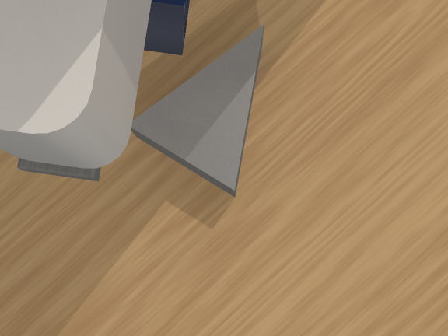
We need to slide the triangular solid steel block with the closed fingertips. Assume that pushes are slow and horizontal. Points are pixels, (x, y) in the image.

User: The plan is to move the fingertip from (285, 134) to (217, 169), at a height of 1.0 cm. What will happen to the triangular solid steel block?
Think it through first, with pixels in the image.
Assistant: In the image, it goes mostly left.
The center of mass is at (210, 119).
The push's line passes below the center of mass.
Pushing left, below the center of mass, turns it clockwise.
Answer: It slides, and turns clockwise by about 25° (seen from above).
